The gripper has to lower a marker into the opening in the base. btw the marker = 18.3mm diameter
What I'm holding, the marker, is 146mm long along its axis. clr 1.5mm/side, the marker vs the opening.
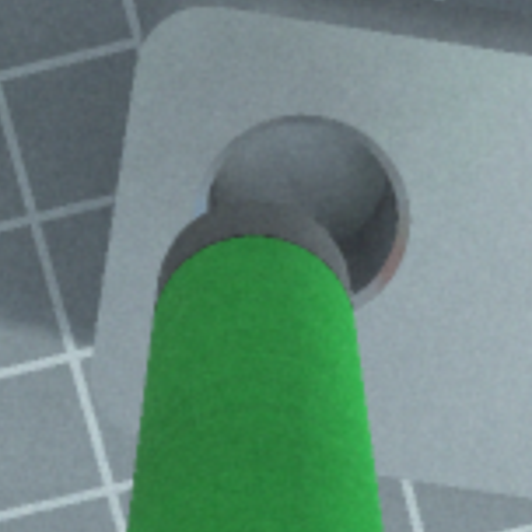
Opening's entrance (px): x=301, y=220
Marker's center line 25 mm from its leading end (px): x=254, y=370
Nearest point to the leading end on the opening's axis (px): x=309, y=324
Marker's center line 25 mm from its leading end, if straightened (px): x=253, y=370
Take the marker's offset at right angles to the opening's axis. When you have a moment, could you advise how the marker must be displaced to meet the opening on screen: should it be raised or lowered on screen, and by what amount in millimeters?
Lowered, 3.3 mm
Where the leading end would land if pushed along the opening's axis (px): x=253, y=191
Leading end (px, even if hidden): x=253, y=290
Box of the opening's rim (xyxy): [204, 126, 398, 314]
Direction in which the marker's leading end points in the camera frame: [0.01, -0.25, 0.97]
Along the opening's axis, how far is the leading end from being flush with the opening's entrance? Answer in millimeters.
Can't tell exactly when looking along the axis: probably 15 to 45 mm. A look from the side would help.
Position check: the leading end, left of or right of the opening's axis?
Left
